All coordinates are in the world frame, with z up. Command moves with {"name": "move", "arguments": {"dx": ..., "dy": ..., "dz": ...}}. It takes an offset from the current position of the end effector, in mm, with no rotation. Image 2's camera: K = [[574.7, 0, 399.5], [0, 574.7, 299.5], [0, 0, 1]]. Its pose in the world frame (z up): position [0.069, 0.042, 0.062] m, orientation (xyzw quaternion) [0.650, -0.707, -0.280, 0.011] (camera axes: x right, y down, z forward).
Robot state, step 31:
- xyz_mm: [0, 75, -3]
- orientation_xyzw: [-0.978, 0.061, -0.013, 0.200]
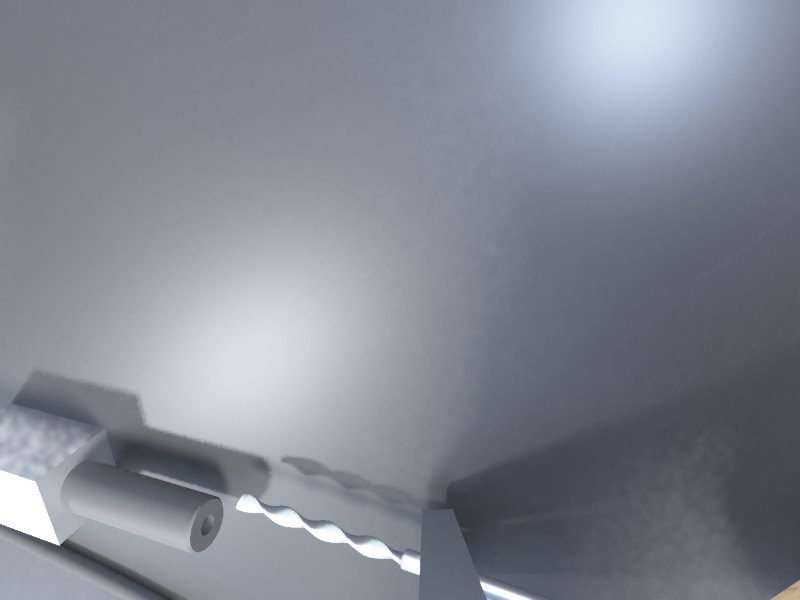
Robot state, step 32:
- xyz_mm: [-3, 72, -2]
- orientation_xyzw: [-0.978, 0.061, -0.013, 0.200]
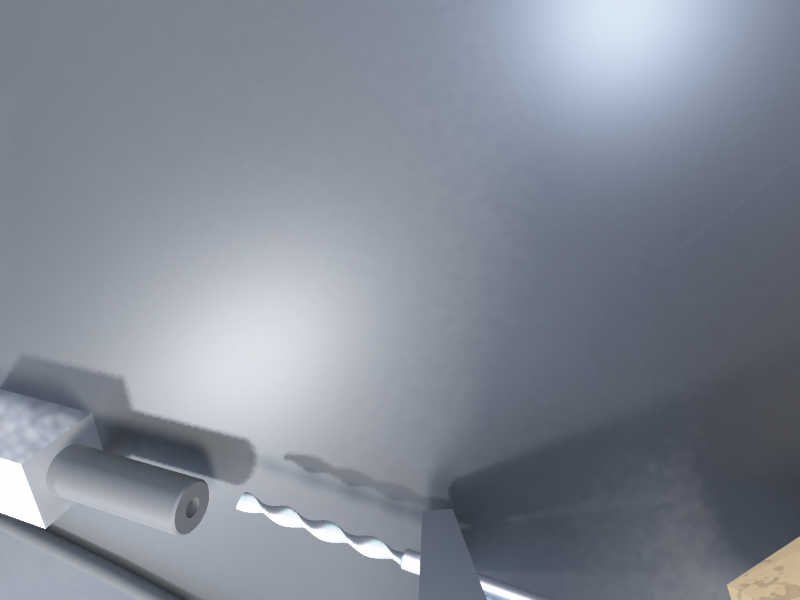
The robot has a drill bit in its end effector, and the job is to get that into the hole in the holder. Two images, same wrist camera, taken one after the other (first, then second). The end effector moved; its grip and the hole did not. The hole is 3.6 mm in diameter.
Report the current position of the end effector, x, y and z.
[-3, 72, -2]

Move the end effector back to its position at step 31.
{"name": "move", "arguments": {"dx": 3, "dy": 3, "dz": -1}}
